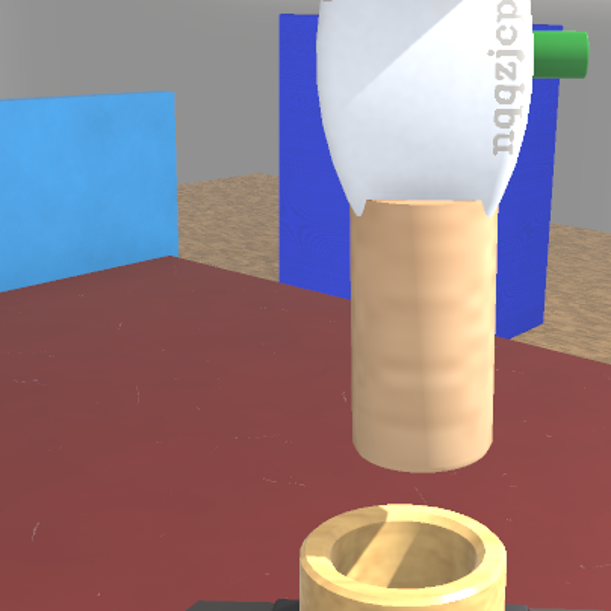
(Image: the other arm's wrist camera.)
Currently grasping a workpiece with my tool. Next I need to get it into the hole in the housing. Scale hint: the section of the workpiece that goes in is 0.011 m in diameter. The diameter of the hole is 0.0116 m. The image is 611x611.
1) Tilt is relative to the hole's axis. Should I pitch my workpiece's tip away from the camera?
No.
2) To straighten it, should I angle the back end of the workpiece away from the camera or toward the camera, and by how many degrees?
Away from the camera, 2 degrees
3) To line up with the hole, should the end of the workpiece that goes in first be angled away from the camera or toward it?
toward
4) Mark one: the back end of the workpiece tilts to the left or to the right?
left
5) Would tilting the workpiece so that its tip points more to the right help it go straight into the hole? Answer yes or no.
no
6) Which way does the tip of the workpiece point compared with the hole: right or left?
Right
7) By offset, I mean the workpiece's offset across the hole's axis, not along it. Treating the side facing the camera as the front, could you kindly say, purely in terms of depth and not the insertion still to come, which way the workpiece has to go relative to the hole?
Toward the front
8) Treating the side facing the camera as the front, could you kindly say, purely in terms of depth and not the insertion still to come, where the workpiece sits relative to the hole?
Behind it
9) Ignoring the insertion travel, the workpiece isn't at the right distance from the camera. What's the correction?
Bring it closer to the camera.
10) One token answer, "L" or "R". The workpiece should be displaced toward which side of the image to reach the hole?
L
